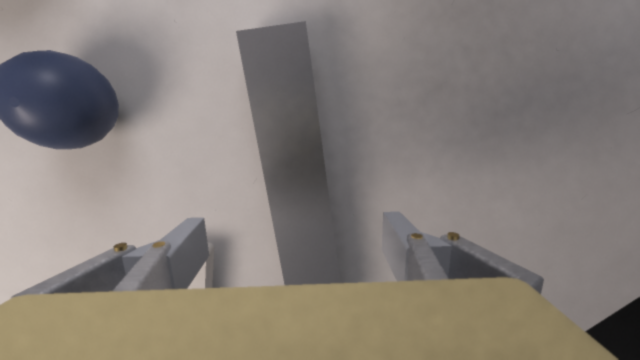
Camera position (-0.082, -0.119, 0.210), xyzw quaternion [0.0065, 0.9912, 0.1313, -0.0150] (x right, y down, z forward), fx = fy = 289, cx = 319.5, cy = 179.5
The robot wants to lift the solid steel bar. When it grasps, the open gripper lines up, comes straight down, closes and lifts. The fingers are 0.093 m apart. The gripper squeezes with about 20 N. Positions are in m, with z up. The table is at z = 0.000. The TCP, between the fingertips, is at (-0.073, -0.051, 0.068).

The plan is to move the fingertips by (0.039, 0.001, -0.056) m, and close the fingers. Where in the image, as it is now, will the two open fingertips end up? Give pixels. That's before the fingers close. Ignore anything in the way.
(179, 204) and (310, 200)

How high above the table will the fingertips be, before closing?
0.012 m

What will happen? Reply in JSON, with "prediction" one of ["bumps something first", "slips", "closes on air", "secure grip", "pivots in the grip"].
{"prediction": "bumps something first"}

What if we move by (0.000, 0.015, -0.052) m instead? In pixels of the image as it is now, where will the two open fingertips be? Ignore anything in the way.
(234, 224) and (364, 220)

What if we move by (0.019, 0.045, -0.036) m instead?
(203, 274) and (339, 269)
